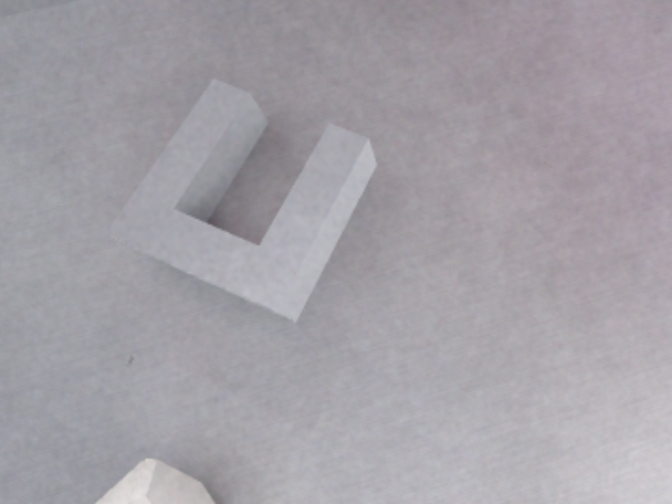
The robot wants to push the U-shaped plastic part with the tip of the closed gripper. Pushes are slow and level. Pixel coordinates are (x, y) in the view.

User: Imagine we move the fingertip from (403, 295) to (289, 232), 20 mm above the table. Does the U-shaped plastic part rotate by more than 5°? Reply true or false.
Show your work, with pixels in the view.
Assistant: In the view, it goes mostly left.
The center of mass is at (245, 208). Projected to the push's height, it's at (242, 204).
The push's line passes through the center of mass.
Pushing left, through the center of mass, slides it with almost no turn.
Answer: false
